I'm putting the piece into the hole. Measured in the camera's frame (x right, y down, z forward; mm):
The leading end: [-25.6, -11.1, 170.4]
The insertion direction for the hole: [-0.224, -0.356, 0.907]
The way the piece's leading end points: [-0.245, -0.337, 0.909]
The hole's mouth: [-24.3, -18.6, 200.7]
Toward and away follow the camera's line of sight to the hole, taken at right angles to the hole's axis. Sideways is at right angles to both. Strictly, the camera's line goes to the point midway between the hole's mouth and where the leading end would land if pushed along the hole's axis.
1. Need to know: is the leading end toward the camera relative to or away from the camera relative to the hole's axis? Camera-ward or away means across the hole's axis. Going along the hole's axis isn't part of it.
Toward
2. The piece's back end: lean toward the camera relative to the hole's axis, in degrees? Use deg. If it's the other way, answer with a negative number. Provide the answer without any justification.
1
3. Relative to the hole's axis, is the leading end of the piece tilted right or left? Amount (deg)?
Left, 1°
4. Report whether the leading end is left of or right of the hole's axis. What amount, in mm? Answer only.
Left, 6.8 mm
